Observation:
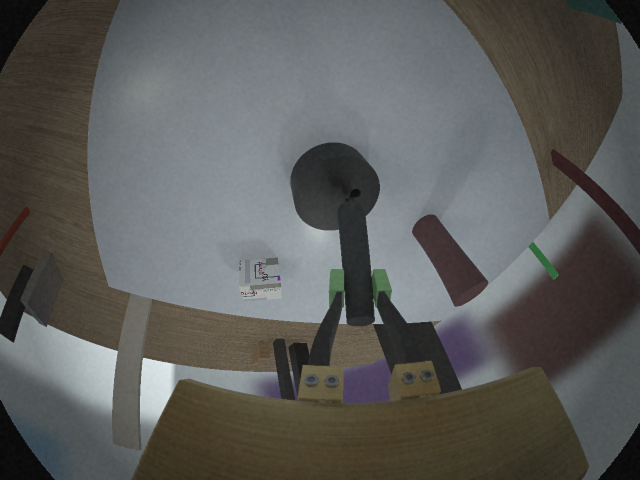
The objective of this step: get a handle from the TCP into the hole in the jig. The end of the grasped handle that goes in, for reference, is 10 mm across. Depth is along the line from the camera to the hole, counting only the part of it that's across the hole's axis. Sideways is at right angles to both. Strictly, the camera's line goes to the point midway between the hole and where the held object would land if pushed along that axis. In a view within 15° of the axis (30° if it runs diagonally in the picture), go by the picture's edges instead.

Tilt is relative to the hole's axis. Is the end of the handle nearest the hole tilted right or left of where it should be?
right
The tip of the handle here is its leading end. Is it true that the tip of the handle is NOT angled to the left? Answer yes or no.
yes
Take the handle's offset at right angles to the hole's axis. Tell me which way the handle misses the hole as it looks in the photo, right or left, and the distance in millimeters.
Left, 8 millimeters
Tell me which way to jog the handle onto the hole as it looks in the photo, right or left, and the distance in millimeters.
Right, 8 millimeters
